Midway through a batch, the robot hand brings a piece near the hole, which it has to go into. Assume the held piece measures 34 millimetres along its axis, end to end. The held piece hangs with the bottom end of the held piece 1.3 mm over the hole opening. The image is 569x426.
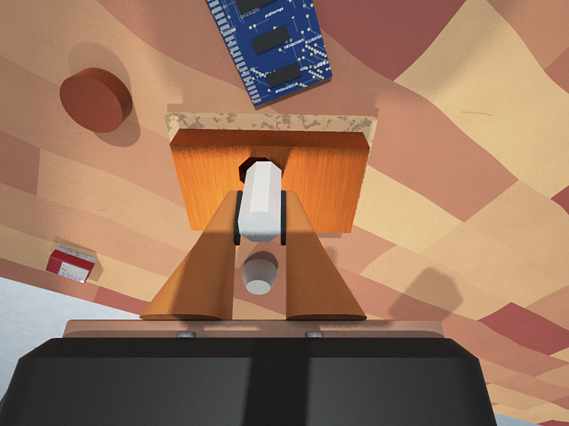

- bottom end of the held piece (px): (264, 176)
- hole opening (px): (258, 174)
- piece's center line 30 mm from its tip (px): (260, 220)
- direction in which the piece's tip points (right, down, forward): [0.00, -0.65, 0.76]
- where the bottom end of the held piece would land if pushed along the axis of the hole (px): (264, 174)
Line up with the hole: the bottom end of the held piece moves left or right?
left
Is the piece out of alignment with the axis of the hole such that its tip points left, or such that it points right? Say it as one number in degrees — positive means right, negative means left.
0
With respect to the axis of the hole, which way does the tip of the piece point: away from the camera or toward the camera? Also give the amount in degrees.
0°
